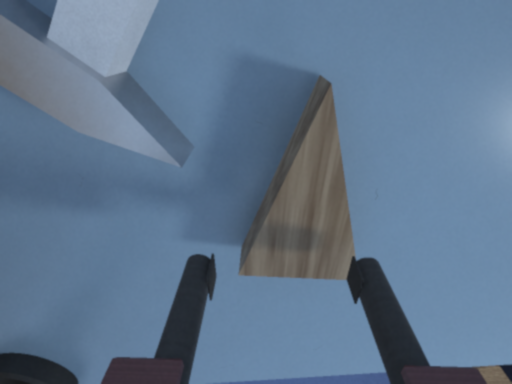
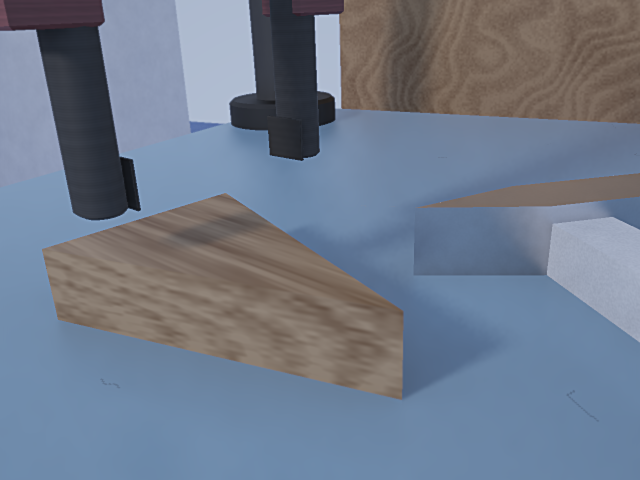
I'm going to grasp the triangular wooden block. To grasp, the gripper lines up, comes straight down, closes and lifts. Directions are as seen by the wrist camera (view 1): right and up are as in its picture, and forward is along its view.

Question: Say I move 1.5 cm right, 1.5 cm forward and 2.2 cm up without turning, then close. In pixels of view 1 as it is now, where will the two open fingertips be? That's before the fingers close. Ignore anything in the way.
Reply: (246, 217) and (366, 219)

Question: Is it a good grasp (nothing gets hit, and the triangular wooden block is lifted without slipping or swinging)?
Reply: Yes
